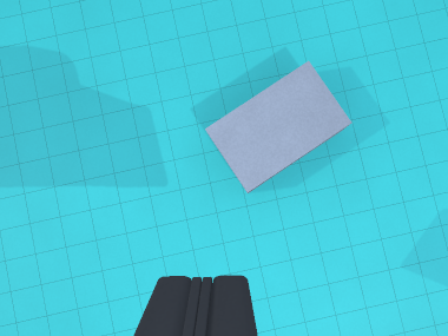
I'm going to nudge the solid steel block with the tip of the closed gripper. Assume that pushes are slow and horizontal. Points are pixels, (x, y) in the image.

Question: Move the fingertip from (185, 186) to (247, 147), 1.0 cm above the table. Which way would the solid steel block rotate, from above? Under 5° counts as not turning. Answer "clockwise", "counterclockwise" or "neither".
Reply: neither
